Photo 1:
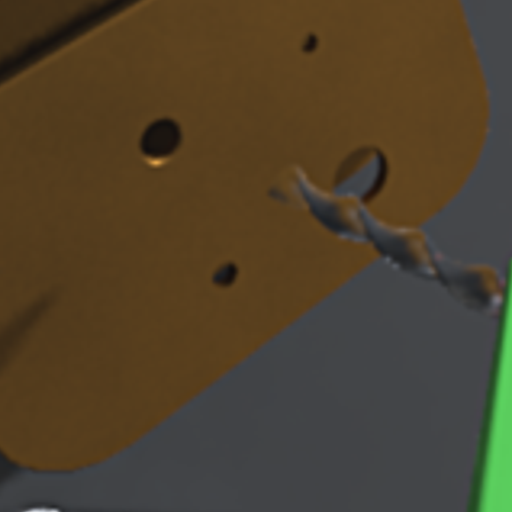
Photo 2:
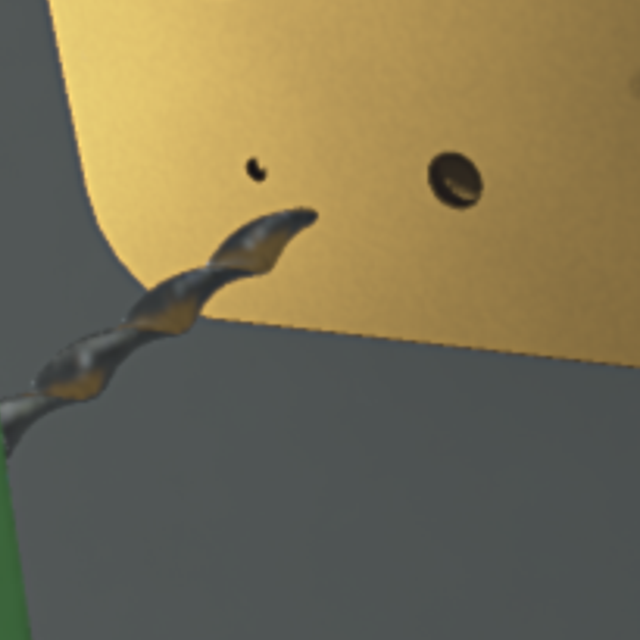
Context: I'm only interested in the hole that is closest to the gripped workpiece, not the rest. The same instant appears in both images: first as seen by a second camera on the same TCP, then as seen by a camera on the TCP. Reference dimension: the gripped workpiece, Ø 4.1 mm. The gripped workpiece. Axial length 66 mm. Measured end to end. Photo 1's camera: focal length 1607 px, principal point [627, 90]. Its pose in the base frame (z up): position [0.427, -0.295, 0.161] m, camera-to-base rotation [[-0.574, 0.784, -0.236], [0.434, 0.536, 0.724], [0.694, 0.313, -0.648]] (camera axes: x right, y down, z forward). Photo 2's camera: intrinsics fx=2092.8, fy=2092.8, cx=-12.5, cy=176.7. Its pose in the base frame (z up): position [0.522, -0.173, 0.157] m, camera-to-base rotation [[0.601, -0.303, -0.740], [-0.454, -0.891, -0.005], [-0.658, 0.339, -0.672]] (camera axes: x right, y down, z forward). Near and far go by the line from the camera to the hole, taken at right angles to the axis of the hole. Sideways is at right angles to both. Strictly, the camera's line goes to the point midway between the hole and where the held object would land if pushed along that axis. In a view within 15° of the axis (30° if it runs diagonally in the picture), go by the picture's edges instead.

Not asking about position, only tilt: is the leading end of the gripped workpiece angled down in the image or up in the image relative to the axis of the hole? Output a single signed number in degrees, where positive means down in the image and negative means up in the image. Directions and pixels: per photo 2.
-2
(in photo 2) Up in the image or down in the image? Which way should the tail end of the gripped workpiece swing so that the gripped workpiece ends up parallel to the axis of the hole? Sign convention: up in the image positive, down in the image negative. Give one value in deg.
2
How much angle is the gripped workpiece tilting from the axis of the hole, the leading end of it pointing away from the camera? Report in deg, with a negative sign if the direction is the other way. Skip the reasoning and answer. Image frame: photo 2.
-3
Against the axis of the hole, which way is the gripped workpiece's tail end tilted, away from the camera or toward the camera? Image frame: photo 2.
away
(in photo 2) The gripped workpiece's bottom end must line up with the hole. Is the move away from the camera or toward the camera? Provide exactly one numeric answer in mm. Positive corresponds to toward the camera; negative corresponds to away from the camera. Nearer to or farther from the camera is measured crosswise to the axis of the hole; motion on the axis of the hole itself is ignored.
3.0
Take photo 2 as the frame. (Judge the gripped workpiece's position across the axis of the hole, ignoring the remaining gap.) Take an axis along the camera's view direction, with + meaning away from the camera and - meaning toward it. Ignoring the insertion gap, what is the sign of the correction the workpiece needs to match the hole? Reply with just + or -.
-
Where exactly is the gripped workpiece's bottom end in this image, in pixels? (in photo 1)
[282, 181]
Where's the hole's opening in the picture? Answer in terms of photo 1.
[161, 140]
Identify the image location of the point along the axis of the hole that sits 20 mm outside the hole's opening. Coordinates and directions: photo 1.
[265, 209]
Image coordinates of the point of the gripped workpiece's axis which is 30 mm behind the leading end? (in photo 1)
[469, 281]
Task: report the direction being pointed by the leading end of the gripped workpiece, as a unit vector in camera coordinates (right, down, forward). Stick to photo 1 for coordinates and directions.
[-0.70, -0.26, 0.67]
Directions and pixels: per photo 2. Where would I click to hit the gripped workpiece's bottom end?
[298, 218]
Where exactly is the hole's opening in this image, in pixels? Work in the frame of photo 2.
[454, 180]
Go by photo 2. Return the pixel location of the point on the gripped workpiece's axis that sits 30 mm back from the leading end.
[49, 395]
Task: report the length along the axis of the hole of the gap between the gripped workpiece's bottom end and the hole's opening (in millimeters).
15.2 mm
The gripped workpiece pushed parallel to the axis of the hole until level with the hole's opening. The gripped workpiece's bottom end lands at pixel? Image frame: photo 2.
[401, 153]
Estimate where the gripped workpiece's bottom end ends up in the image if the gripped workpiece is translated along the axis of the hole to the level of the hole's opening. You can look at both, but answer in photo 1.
[204, 132]
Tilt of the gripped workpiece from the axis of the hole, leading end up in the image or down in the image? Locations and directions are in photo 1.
down
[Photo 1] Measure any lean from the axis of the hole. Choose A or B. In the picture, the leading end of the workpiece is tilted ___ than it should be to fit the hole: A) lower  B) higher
A
